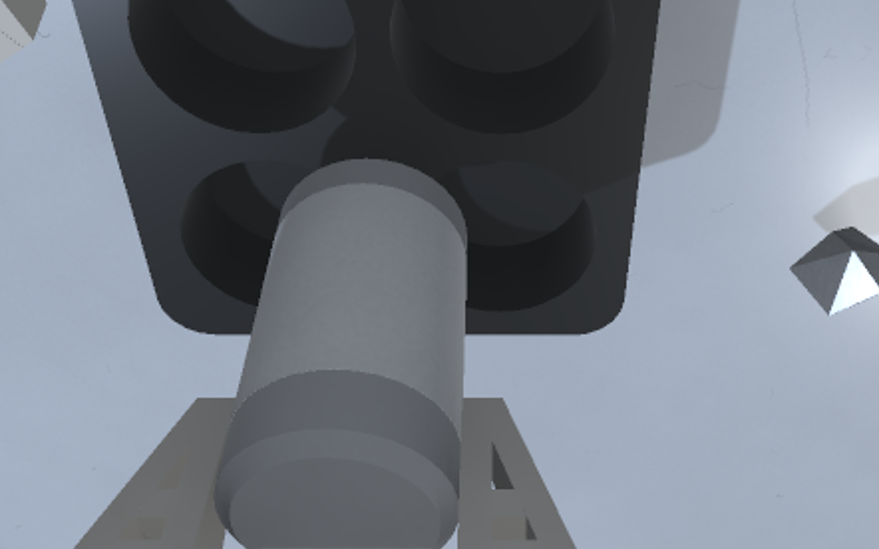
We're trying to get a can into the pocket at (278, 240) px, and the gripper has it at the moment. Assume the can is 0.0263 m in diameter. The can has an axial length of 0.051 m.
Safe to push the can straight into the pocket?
Not yet. Shift the can 13.5 mm to the left and 12.9 mm further from the camera. Then push it straight in.
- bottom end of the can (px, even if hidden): (374, 227)
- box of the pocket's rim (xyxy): [180, 160, 374, 310]
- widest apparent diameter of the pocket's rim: 197 px
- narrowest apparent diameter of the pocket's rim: 147 px
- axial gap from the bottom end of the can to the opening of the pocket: 8.5 mm
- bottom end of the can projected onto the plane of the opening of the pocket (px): (379, 192)
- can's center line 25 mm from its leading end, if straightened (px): (358, 351)
